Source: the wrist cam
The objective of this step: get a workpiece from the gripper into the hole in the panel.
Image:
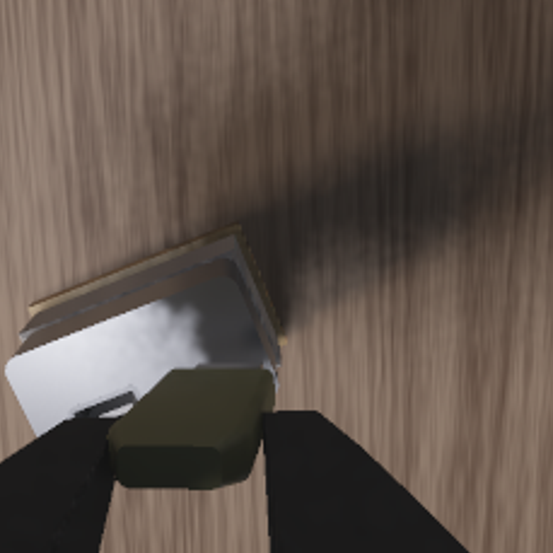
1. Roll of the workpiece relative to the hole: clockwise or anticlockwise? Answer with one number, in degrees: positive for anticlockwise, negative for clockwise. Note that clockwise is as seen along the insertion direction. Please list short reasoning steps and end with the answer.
Across its tip, its midline runs from (198, 375) to (263, 375)
Matched to the hole, that would run from (200, 386) to (261, 363)
So it's rolled about 20° clockwise
Answer: -20
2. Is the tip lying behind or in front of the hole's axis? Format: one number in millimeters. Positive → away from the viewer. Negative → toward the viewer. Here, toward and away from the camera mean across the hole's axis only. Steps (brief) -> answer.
Tip at (230, 375), hole at (107, 412)
Gap along the axis ≈ 7.4 mm
Pushed straight in, it lands at (231, 360)
Its miss has a component of 75.5 px toward the viewer
Scale that way ≈ 4.92 px/mm
Offset = 75.5 / 4.92 = 15.3 mm
Answer: -15.3
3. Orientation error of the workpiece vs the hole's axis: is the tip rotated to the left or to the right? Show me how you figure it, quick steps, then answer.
Tip at (230, 375)
50 mm back along its center line: (173, 460)
If it were straight, that would be at (227, 523)
The difference has a component of 65.6 px to the left
At about 8.2 px/mm, that's 65.6 / 8.2 = 8.0 mm
Its back end leans asin(8.0 / 50) = 9° that way, so its tip points to the right
Answer: right
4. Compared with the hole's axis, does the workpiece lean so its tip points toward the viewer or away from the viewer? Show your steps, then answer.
If it were straight, the workpiece would be seen about 21° from end-on
It's seen about 14° from end-on
Its back end leans 21 - 14 = 7° toward the viewer, so its tip points away from the viewer
Answer: away
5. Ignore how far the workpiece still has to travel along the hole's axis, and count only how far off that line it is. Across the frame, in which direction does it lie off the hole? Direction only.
right
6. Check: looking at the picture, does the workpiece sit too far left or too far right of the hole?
Too far right
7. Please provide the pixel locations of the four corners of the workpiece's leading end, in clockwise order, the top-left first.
(197, 362), (263, 362), (263, 387), (198, 387)
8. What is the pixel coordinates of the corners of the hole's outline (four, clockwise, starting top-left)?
(72, 413), (132, 389), (142, 412), (83, 435)
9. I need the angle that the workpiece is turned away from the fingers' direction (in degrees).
12
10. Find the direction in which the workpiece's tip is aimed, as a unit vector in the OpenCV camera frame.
[0.12, -0.06, 0.99]
